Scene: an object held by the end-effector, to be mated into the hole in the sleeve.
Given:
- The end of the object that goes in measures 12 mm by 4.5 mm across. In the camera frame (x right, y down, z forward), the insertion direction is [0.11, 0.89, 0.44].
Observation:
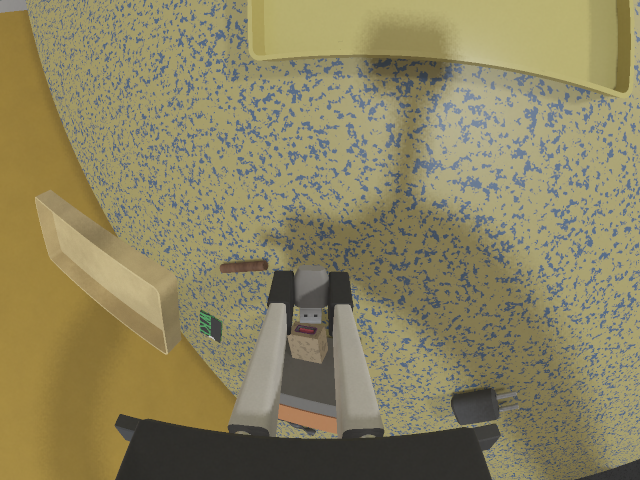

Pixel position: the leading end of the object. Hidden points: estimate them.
(310, 320)
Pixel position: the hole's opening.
(305, 329)
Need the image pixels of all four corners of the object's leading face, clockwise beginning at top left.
(300, 318), (321, 318), (321, 323), (299, 323)
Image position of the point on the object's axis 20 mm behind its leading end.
(311, 291)
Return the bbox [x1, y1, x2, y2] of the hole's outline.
[295, 325, 316, 333]
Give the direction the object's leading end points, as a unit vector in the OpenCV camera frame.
[-0.03, 0.90, 0.43]
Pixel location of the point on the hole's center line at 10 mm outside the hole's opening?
(303, 318)
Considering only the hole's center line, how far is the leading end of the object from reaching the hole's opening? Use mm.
23 mm
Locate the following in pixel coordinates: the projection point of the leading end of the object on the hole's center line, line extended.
(300, 302)
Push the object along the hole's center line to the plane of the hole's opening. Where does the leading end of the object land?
(315, 349)
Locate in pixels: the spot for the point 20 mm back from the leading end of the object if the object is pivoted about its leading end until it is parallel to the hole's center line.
(305, 292)
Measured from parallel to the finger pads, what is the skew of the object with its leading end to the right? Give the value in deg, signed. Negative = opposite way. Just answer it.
0
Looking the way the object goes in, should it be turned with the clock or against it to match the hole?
With it
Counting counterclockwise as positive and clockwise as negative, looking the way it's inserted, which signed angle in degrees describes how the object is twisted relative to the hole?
20°
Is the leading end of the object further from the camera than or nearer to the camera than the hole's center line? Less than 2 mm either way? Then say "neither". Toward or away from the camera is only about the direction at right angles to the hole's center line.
nearer
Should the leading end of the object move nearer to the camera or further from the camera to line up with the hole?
further
